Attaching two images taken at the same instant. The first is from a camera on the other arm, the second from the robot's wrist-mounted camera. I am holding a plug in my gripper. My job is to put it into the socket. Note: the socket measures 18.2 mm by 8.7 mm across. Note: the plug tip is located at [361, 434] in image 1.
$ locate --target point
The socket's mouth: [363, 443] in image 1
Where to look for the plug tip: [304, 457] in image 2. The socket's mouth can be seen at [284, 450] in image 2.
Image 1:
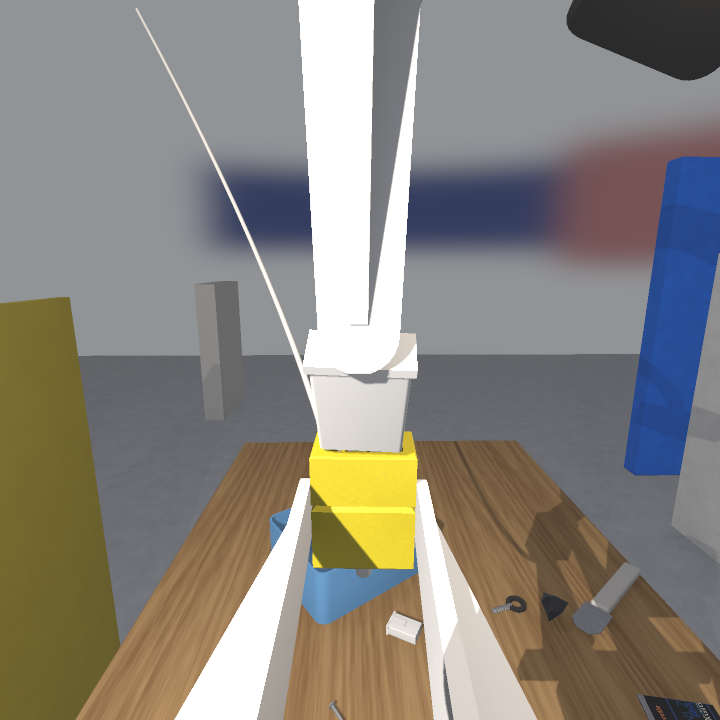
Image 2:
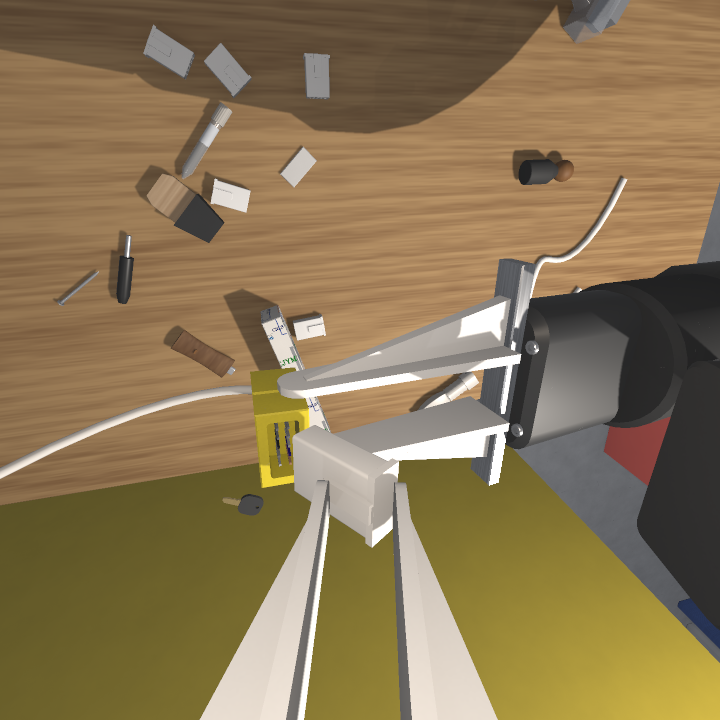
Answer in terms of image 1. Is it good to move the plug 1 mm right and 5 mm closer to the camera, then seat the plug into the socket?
No. That move goes the wrong way. Tilt the plug's rear end 33° farther from the camera, pivoting on its leading end. Shift the plug 1 mm right and 5 mm farther from the camera. Then push it straight in.
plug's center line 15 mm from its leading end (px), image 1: [361, 394]
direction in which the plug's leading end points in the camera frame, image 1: [0.00, 0.67, 0.74]
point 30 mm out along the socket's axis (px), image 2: [299, 527]
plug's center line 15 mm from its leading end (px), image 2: [344, 481]
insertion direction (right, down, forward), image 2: [-0.28, -0.38, 0.88]
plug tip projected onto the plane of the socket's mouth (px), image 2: [302, 448]
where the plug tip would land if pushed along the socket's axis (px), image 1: [361, 452]
